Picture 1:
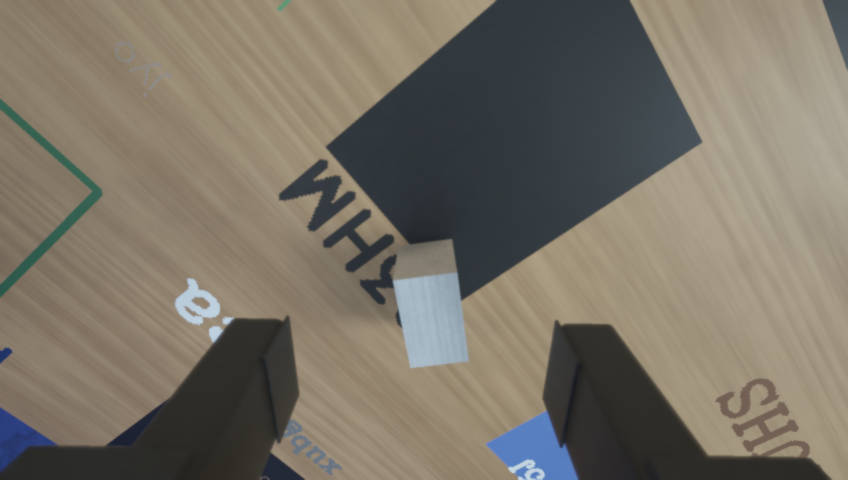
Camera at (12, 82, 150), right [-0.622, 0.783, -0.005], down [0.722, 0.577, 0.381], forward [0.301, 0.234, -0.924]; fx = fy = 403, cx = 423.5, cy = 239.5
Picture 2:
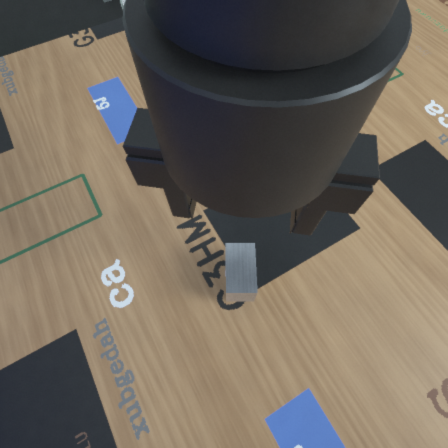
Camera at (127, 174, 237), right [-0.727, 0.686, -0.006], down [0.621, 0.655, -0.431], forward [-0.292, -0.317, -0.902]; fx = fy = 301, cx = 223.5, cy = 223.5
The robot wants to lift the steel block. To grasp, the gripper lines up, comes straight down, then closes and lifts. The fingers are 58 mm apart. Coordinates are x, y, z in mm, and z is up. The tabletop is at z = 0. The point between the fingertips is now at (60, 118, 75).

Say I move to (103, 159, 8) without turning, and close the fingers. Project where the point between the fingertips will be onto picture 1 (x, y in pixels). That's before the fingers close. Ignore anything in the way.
(434, 368)

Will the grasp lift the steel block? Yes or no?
No
